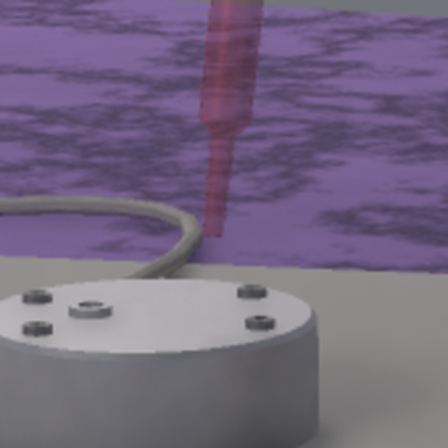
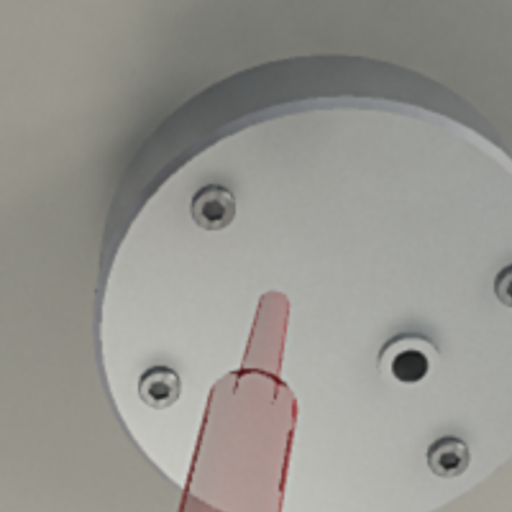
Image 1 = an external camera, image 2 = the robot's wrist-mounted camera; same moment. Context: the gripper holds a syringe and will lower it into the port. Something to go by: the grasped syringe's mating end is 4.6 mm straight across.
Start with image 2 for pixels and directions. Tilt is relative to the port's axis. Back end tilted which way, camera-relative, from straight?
Away from the camera.
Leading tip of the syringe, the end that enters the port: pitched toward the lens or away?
Toward the lens
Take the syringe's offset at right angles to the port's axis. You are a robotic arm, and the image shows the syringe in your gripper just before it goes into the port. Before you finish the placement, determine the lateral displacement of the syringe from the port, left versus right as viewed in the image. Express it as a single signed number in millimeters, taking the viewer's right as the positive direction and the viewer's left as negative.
-14 mm
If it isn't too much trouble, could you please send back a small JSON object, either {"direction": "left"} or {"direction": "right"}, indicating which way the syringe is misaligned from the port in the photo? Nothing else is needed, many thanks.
{"direction": "left"}
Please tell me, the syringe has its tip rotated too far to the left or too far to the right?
Too far to the right.
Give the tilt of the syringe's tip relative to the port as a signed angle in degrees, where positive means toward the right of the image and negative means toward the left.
+11°
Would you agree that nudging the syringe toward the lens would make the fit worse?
Yes
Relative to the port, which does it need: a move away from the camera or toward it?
away
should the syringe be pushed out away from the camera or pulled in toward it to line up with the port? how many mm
pushed out away from the camera, 20 mm
